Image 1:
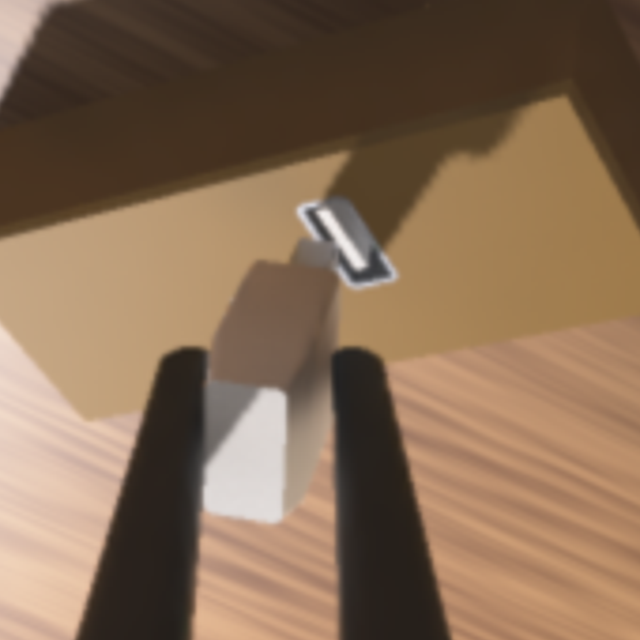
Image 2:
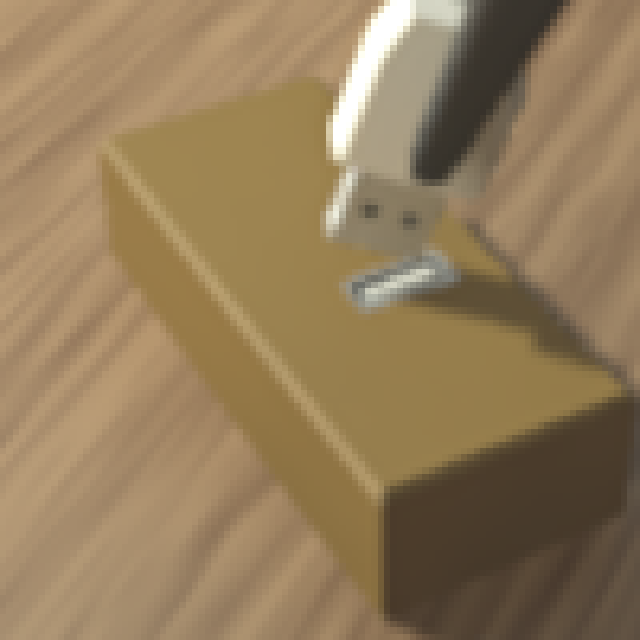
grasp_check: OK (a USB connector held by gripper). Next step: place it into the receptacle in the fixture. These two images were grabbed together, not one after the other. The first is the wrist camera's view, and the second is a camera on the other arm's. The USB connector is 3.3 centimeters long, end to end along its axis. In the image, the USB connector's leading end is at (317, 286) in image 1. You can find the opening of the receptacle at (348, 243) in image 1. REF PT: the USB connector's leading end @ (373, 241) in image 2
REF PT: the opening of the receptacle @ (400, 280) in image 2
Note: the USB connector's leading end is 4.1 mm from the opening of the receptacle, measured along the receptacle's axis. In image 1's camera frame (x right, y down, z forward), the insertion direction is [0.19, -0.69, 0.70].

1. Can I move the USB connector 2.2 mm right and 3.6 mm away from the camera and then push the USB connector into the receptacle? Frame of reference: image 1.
No. That move goes the wrong way. Swing the USB connector's rear end 5 deg right and 19 deg away from the camera, pivoting on its leading end. Twist it 26 deg counterclockwise, as seen from its rear end. Shift the USB connector 2.2 mm right and 3.6 mm towards the camera. Then slide it straight in.
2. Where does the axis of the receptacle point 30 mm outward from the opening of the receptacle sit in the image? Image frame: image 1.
(296, 462)
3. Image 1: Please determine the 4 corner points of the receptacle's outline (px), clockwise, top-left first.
(300, 209), (342, 199), (394, 276), (353, 285)
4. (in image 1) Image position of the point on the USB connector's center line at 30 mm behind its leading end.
(252, 434)
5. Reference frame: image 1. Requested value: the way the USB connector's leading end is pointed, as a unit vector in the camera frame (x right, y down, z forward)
[0.21, -0.41, 0.89]
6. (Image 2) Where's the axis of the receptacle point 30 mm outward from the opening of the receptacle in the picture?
(402, 74)
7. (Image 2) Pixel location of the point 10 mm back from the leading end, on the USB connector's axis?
(400, 177)
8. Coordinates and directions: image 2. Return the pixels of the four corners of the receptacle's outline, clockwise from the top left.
(345, 285), (434, 254), (455, 276), (365, 308)
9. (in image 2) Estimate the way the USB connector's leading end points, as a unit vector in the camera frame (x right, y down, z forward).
[-0.42, 0.72, 0.55]
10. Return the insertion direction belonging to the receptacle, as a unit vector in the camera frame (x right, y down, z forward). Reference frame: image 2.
[-0.11, 0.73, 0.68]
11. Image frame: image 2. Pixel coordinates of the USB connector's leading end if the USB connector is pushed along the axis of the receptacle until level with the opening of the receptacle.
(374, 267)
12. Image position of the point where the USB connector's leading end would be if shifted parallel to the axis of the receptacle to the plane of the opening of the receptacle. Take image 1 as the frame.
(323, 259)
